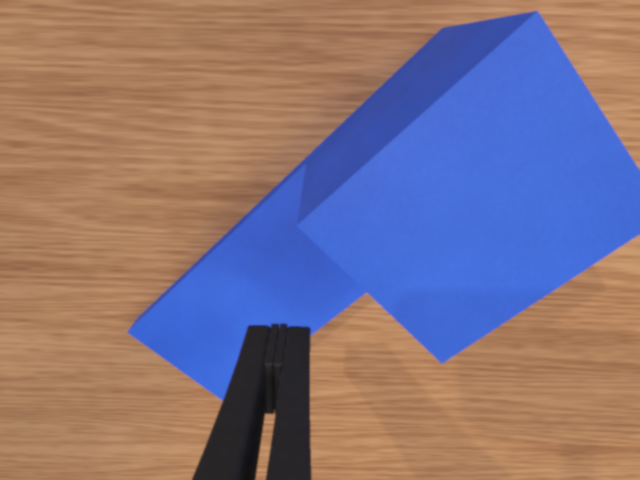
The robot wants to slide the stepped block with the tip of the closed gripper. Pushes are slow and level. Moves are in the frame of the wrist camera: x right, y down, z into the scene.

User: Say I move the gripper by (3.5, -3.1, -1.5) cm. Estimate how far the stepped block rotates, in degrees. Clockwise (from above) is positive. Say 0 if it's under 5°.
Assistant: 0

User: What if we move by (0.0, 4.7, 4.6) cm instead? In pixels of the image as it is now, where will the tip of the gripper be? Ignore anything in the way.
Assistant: (291, 434)

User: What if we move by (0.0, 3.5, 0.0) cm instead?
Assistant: (279, 469)

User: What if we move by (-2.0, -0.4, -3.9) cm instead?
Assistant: (156, 376)

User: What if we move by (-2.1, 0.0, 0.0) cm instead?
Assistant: (207, 347)

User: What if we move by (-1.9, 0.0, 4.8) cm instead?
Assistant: (243, 315)
